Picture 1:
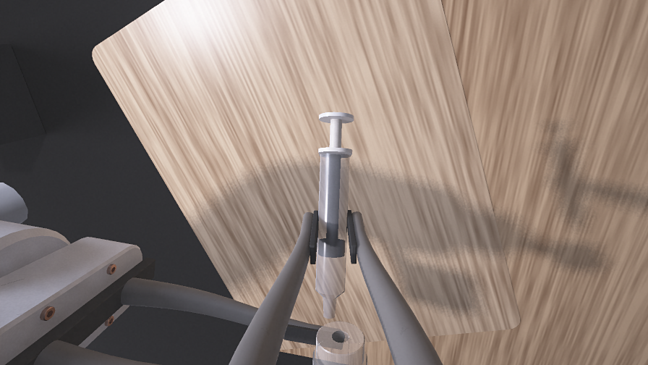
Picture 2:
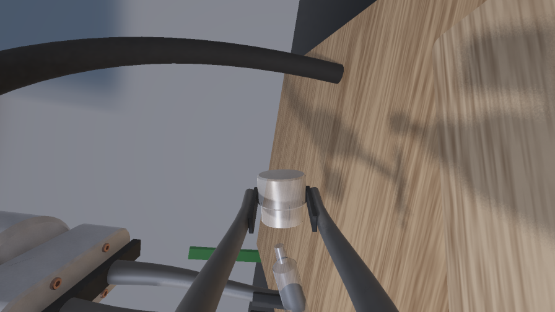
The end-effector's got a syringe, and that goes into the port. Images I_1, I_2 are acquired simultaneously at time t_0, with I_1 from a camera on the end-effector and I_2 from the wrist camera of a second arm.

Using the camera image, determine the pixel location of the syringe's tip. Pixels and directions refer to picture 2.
(278, 245)
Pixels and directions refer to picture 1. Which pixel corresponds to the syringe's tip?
(329, 316)
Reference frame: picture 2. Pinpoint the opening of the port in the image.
(282, 219)
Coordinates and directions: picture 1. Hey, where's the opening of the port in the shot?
(340, 336)
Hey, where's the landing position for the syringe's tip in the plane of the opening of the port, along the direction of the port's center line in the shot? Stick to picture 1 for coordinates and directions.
(328, 339)
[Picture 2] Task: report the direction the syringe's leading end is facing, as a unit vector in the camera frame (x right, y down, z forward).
[-0.25, -0.95, -0.17]
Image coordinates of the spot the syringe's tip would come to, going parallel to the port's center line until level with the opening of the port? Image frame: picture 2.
(278, 224)
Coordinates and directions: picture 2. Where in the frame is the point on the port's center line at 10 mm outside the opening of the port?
(283, 238)
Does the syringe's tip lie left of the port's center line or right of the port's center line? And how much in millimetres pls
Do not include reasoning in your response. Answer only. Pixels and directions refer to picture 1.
5.0 mm left
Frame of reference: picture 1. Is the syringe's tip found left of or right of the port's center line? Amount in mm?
5.0 mm left
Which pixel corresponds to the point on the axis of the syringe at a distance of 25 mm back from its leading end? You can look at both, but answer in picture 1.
(331, 256)
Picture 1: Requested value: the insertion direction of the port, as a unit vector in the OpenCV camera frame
[-0.01, 0.98, 0.21]
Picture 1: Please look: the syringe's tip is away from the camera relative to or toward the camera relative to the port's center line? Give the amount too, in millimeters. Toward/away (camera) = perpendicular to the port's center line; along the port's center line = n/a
2.4 mm toward
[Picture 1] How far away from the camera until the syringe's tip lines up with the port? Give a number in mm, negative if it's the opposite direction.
2.4
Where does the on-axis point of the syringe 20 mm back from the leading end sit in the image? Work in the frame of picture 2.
(288, 280)
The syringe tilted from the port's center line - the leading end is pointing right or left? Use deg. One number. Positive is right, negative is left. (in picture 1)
-1
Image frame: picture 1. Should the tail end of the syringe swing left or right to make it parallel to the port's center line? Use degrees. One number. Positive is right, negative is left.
-1
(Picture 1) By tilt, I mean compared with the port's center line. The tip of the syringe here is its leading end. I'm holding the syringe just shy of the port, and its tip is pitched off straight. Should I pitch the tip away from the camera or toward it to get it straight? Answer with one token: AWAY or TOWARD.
AWAY
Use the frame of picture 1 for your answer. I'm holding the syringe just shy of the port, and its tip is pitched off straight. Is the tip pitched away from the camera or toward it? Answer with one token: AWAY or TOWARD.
TOWARD
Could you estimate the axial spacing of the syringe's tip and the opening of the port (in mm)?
11.4
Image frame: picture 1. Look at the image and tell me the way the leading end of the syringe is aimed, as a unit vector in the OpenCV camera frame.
[-0.04, 1.00, -0.02]
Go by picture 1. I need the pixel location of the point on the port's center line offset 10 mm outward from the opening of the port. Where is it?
(340, 316)
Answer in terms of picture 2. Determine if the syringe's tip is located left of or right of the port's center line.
left
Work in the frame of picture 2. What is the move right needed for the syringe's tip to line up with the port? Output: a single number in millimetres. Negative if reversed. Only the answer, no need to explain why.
2.3
